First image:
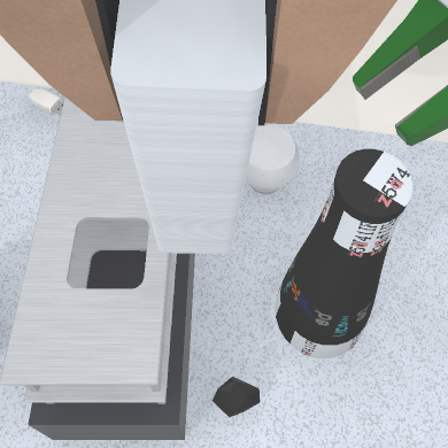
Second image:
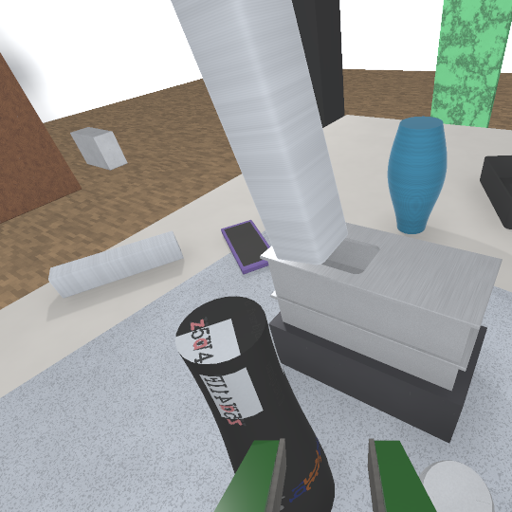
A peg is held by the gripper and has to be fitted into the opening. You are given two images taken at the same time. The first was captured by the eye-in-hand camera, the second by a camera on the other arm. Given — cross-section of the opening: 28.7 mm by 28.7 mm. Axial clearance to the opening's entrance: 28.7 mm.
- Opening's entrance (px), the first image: (109, 251)
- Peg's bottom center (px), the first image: (196, 216)
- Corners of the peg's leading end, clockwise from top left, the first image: (162, 181), (233, 183), (231, 254), (157, 252)
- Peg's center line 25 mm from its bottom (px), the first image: (195, 194)
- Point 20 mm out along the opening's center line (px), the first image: (100, 229)
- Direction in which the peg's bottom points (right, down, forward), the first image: [-0.08, 0.45, 0.89]
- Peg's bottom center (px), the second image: (312, 245)
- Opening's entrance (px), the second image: (348, 254)
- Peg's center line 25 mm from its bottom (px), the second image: (295, 193)
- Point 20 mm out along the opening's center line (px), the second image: (347, 223)
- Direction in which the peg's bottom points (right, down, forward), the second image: [0.24, 0.76, 0.60]
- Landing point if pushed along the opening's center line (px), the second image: (318, 292)
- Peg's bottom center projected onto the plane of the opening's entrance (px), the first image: (199, 249)

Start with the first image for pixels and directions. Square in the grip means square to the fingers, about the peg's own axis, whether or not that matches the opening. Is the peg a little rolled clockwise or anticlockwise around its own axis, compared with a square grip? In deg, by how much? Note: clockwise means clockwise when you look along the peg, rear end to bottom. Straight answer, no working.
0 degrees

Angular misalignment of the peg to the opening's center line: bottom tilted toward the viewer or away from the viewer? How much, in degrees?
10 degrees away

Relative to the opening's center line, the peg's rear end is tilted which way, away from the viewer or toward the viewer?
Toward

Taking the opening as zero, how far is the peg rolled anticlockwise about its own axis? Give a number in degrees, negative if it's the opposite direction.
0

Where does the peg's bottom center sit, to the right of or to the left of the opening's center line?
Right

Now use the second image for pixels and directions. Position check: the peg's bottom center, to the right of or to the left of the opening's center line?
Left

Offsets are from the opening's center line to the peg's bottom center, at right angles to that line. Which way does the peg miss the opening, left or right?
left
